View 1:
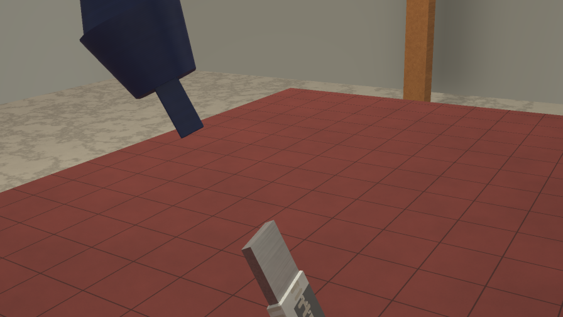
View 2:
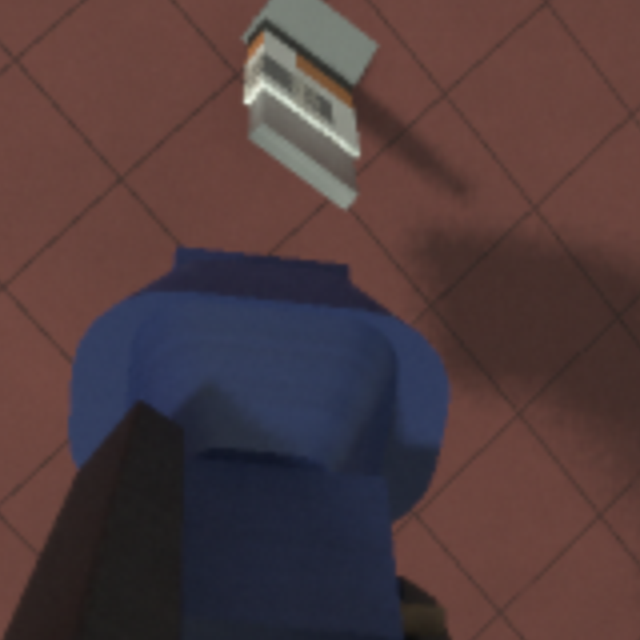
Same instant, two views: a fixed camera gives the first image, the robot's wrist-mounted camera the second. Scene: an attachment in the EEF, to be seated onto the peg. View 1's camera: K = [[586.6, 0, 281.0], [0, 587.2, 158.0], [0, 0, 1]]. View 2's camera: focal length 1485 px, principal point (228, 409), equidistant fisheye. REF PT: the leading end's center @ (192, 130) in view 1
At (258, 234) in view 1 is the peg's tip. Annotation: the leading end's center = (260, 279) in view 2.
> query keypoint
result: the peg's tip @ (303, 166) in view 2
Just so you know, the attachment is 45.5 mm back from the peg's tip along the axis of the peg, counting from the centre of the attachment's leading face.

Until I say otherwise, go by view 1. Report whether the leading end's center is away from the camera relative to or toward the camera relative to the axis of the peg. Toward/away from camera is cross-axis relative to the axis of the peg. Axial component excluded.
Away
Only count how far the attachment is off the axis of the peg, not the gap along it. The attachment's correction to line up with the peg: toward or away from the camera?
Toward
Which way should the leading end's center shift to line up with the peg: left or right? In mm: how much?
4.6 mm right
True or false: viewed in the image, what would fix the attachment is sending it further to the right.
True
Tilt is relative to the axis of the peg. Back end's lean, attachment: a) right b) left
b
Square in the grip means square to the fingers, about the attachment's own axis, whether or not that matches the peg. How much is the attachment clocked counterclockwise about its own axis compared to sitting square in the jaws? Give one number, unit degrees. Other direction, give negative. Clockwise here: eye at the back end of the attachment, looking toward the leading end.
31
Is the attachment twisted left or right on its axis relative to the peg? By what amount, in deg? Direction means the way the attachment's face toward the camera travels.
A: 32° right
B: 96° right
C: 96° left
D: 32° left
A
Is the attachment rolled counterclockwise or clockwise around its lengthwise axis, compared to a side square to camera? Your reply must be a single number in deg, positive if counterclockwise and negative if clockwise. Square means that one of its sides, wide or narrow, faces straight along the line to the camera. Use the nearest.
-1
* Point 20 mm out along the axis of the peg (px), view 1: (234, 187)
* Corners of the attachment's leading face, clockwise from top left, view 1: (182, 133), (202, 123), (204, 126), (181, 138)
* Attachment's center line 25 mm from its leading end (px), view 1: (160, 71)
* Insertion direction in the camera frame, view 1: [0.43, 0.89, 0.15]
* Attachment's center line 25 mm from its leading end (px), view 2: (258, 351)
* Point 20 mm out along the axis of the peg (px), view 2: (305, 203)
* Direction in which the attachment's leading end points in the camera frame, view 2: [0.03, -0.51, 0.86]
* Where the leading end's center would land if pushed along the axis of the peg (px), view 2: (263, 184)
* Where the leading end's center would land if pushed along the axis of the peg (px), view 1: (245, 235)
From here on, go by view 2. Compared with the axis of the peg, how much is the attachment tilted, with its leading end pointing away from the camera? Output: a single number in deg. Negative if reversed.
-2
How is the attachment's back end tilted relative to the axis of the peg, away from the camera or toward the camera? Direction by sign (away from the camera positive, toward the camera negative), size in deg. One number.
2
